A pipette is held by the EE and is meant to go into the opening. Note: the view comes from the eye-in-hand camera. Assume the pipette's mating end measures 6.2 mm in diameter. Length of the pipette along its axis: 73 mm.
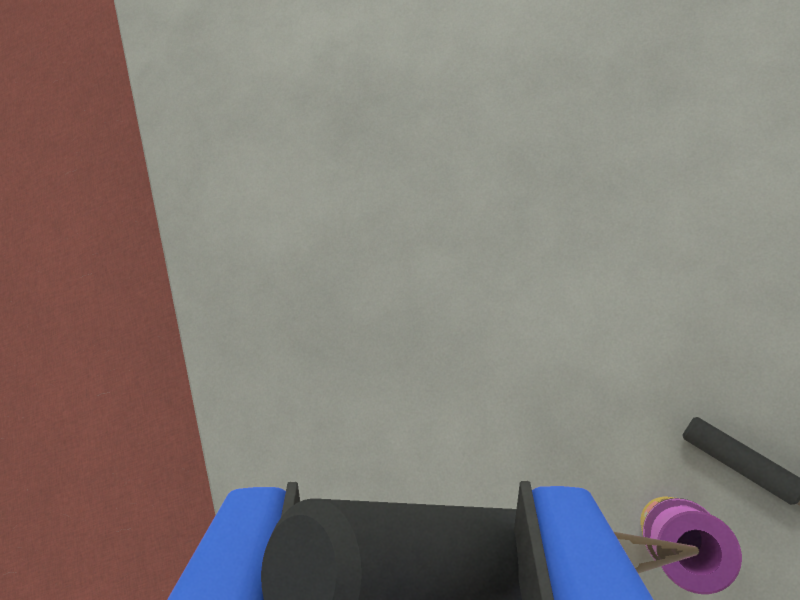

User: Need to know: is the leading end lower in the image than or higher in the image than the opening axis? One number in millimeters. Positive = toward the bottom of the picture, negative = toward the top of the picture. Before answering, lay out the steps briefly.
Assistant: Leading end at (694, 550), opening at (698, 552)
Gap along the axis ≈ 22.3 mm
Pushed straight in, it lands at (683, 540)
Its miss has a component of 11.6 px toward the top of the picture
Scale that way ≈ 6.36 px/mm
Offset = 11.6 / 6.36 = 1.8 mm
Final answer: -1.8
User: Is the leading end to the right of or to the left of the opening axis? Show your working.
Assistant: Leading end at (694, 550), opening at (698, 552)
Gap along the axis ≈ 22.3 mm
Pushed straight in, it lands at (683, 540)
Its miss has a component of 13.8 px left
Scale that way ≈ 6.43 px/mm
Offset = 13.8 / 6.43 = 2.1 mm
Final answer: Left
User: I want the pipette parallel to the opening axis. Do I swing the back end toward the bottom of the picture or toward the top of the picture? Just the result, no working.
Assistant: Down
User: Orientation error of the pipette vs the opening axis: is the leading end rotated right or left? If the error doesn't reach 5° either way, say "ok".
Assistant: Right
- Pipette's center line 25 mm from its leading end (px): (622, 554)
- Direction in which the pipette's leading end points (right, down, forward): [0.64, 0.25, 0.73]
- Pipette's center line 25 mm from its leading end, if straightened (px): (713, 569)
